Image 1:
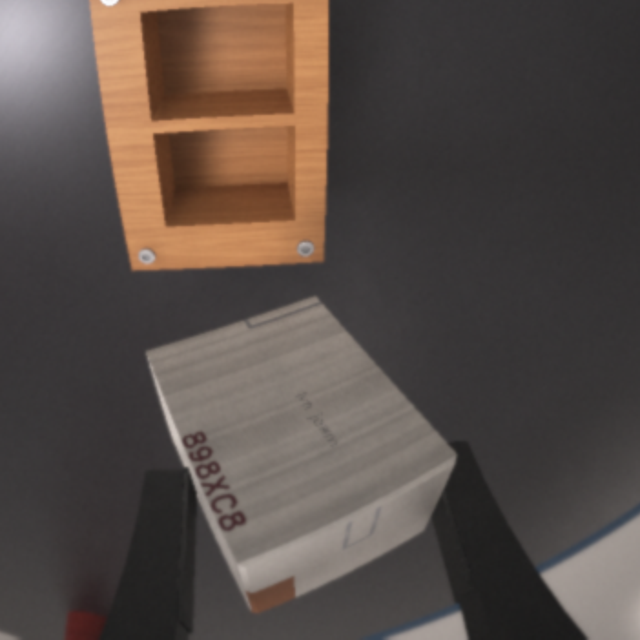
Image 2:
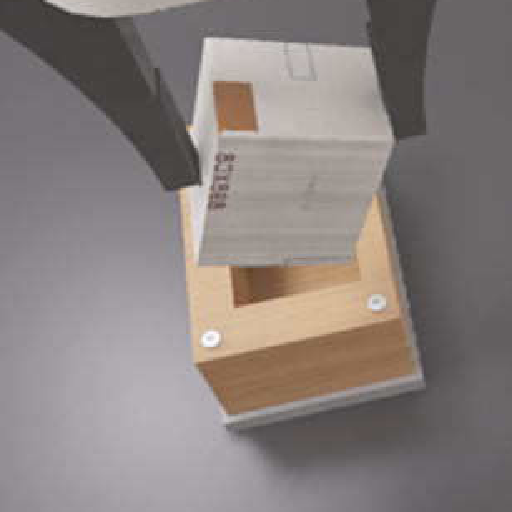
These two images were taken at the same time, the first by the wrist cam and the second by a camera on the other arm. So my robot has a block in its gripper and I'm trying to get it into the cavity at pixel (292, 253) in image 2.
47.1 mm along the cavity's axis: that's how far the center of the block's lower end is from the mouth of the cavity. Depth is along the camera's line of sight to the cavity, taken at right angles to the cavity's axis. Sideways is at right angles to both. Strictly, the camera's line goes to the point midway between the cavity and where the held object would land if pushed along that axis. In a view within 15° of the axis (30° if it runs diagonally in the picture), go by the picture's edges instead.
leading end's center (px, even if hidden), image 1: [238, 367]
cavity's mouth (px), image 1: [226, 178]
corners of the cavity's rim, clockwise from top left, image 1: [152, 133], [295, 125], [295, 220], [165, 227]
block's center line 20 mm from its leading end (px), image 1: [279, 436]
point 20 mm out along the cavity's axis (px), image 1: [225, 215]
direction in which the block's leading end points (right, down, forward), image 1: [-0.42, -0.43, 0.80]
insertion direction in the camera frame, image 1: [-0.05, -0.48, 0.87]
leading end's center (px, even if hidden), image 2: [267, 221]
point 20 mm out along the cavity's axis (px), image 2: [276, 214]
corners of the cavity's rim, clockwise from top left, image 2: [225, 228], [348, 202], [362, 280], [233, 308]
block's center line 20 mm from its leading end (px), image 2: [280, 167]
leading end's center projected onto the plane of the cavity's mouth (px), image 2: [307, 316]
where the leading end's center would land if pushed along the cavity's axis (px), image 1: [237, 247]
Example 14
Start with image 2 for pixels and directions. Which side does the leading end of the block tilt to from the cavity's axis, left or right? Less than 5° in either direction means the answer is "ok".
left
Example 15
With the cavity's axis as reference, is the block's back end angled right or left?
right
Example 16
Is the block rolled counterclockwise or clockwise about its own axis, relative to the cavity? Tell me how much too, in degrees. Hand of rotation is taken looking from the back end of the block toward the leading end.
1° counterclockwise
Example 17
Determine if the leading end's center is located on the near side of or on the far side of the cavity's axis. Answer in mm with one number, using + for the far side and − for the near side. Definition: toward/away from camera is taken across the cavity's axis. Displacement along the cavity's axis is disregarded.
-21.8
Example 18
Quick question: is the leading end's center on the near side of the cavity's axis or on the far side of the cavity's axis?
near side
